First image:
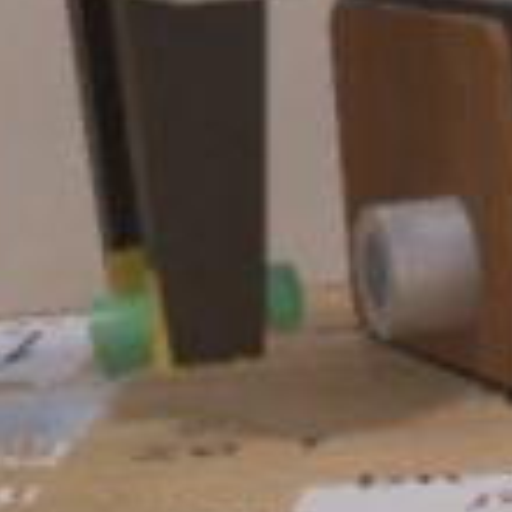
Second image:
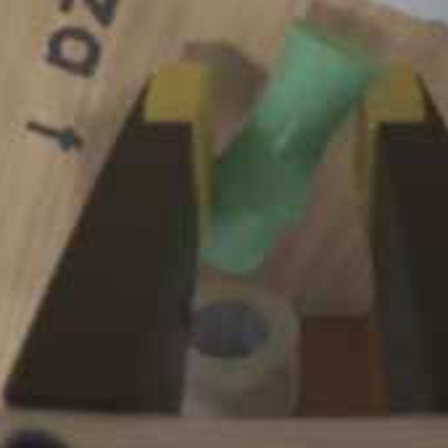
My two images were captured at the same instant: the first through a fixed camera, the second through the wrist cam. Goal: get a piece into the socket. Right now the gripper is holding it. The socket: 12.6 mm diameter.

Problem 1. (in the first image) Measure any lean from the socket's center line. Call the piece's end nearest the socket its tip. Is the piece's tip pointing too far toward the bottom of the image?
No
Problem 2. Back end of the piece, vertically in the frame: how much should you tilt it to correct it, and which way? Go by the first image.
6.8°, up
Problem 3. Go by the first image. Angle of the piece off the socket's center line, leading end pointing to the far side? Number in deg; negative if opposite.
-30.5
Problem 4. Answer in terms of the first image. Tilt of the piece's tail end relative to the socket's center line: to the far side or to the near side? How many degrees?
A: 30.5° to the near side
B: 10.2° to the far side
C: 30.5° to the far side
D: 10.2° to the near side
C
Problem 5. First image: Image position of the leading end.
[294, 291]
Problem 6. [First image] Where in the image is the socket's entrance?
[375, 272]
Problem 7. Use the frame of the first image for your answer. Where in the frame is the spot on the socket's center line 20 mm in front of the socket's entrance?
[255, 287]
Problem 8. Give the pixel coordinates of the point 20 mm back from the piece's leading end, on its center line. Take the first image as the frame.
[178, 320]
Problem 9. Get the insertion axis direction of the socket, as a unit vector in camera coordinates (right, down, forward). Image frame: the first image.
[0.96, -0.12, 0.27]
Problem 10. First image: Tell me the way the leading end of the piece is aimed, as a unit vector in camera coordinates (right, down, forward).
[0.94, -0.24, -0.25]
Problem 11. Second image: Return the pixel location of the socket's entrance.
[227, 328]
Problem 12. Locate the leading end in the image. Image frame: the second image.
[220, 250]
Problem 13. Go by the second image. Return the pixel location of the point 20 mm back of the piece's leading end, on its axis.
[289, 129]
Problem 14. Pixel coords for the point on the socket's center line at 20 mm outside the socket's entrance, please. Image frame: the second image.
[221, 220]
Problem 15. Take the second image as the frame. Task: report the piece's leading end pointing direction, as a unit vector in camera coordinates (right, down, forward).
[-0.48, 0.84, 0.25]
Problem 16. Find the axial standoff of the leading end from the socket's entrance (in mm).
13.8 mm
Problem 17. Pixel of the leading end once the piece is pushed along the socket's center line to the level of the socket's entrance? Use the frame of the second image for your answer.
[224, 322]
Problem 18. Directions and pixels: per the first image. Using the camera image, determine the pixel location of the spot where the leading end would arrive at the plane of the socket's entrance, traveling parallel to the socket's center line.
[376, 281]
